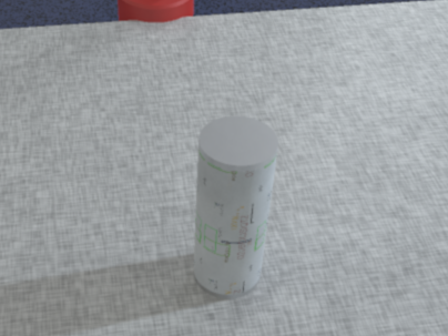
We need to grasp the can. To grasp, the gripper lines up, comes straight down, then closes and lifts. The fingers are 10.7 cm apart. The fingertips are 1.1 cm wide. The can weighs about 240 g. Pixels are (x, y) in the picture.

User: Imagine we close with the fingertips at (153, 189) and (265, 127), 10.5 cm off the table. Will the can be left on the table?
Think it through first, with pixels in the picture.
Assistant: Way in: clear.
The fingers overlap it by 2.9 cm from their tips.
They meet a corner or a slope.
That's too steep for friction to hold.
Answer: Yes
